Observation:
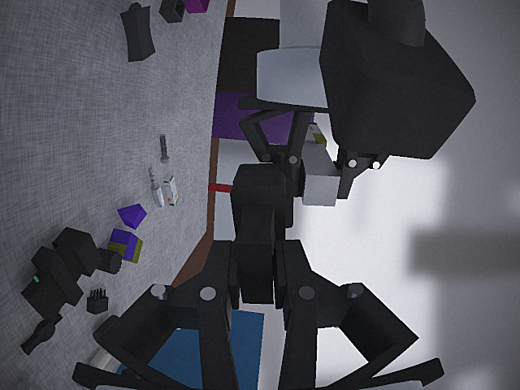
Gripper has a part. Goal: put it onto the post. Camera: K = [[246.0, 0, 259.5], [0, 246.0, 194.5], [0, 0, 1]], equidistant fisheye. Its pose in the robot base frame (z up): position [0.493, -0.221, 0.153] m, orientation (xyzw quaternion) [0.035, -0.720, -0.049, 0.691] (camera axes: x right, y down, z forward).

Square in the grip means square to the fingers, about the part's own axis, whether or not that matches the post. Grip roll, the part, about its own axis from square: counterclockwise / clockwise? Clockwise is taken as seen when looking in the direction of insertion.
counterclockwise
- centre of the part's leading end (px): [266, 187]
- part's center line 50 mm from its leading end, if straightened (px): [259, 246]
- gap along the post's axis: 0.6 mm
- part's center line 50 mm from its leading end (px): [259, 246]

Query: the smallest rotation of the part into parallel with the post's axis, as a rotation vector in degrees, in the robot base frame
[0, 0, 0]

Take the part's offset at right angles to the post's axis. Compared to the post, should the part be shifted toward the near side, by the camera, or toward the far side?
Toward the far side, 6.4 mm.

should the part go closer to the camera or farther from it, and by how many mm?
farther from the camera, 6.4 mm
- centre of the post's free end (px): [321, 191]

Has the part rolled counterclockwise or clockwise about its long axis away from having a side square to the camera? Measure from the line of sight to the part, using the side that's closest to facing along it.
counterclockwise
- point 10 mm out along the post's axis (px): [323, 200]

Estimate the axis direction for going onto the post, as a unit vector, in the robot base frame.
[-0.88, -0.48, -0.02]

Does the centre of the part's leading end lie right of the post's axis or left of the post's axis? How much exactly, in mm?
left, 30.9 mm
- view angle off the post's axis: 30°
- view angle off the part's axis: 28°

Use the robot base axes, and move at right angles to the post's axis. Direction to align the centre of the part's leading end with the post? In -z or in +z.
+z

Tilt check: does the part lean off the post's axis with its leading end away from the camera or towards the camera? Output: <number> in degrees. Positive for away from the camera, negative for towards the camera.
0

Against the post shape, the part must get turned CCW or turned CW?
CW
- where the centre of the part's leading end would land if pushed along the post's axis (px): [266, 186]
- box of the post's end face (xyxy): [302, 174, 340, 206]

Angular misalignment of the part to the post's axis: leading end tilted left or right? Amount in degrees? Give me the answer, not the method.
0°
